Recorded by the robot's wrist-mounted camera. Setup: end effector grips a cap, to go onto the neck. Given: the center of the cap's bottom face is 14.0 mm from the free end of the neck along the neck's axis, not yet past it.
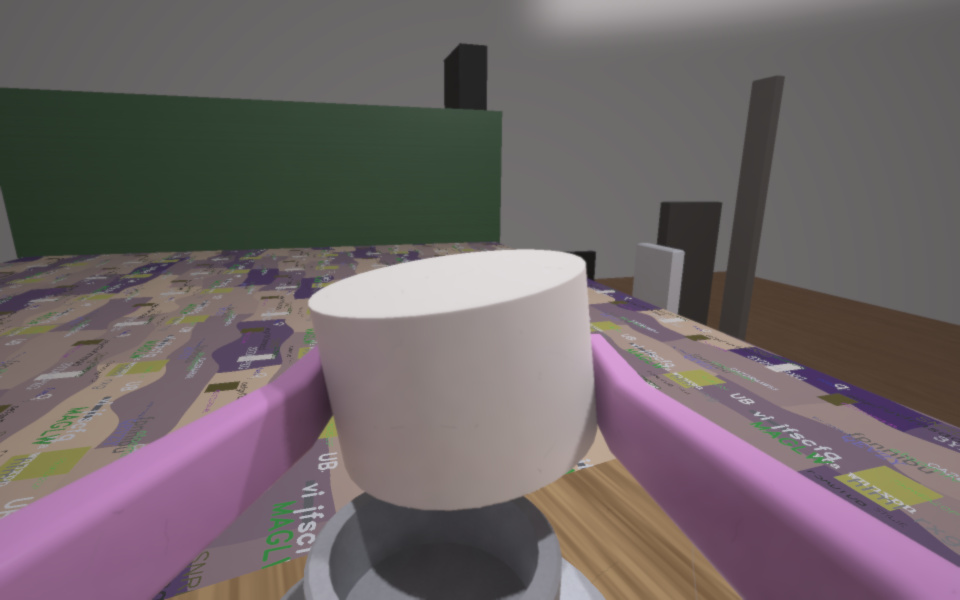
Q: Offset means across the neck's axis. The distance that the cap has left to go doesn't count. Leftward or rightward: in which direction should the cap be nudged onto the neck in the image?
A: Leftward

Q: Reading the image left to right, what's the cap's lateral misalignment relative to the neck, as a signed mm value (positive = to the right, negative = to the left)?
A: +6.7 mm

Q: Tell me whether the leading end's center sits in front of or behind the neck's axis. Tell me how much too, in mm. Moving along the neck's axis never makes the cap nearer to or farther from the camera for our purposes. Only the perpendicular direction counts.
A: 15.6 mm behind

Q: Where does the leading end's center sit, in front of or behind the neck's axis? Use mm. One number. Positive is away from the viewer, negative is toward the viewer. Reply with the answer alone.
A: +15.6

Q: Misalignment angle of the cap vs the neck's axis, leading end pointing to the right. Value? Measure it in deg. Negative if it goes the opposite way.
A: +8

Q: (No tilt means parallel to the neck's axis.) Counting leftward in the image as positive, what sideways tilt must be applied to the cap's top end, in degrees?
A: -8°
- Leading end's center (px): [470, 426]
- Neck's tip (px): [435, 543]
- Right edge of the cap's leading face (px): [592, 408]
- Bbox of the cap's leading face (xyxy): [344, 374, 596, 511]
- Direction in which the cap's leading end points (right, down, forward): [0.13, 0.96, 0.25]
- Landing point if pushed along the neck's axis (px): [470, 486]
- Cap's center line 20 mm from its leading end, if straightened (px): [470, 332]
